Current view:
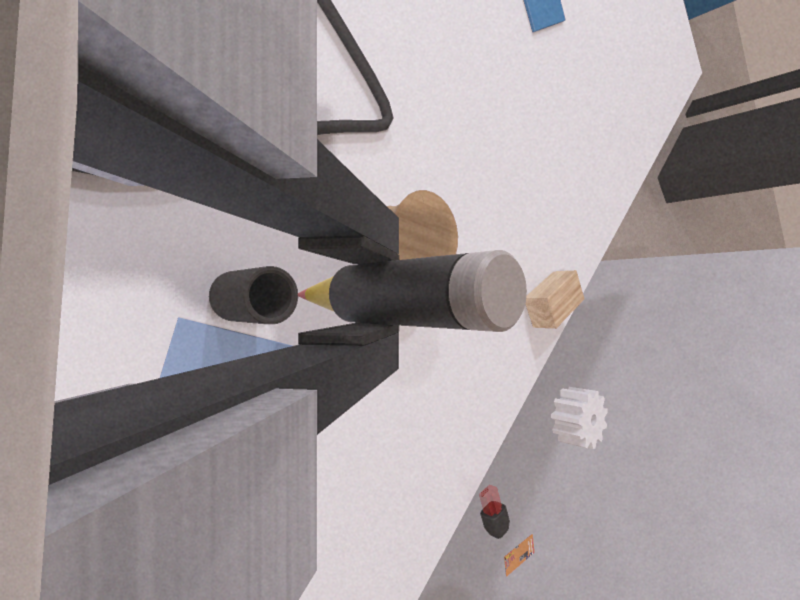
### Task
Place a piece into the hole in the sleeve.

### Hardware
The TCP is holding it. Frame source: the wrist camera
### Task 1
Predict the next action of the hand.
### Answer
It's lined up and straight, so guide it straight in.
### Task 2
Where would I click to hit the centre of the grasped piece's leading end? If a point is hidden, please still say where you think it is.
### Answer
(299, 294)
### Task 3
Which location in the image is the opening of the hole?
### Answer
(272, 295)
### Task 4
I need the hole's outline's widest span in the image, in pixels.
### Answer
45 px
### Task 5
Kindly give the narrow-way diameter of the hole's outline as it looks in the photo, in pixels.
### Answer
42 px
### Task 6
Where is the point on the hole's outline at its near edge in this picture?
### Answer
(250, 295)
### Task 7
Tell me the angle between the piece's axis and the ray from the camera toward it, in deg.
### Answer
28.0 degrees
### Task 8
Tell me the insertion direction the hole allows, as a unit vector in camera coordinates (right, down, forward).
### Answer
[-0.64, 0.00, 0.77]
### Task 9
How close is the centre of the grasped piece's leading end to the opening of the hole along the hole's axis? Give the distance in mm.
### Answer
22.1 mm
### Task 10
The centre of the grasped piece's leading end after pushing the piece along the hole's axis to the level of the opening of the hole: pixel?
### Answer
(272, 295)
